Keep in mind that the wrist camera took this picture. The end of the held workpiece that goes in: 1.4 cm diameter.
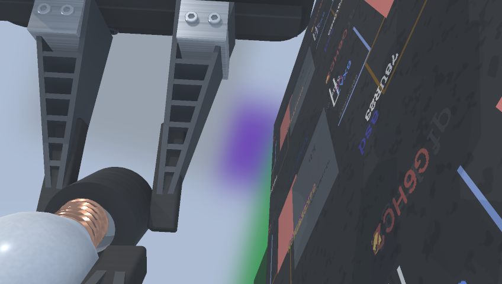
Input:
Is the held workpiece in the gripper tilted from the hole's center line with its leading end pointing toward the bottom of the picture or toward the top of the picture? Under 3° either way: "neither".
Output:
Up
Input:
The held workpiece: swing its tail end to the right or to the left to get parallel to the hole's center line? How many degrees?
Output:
1.4° left
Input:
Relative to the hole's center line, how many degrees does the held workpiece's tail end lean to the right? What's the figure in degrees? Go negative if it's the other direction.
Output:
1.4
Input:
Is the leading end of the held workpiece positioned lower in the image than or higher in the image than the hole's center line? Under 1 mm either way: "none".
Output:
Higher
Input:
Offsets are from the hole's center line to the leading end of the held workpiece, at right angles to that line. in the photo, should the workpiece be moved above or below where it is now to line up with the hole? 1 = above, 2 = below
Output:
2
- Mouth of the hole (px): (89, 228)
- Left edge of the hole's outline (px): (63, 228)
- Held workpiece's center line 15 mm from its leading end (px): (60, 246)
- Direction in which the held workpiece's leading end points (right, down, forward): [-0.03, -0.20, 0.98]
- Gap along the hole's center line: 3 mm
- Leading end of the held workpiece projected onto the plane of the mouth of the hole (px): (89, 217)
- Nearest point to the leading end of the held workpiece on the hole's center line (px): (84, 232)
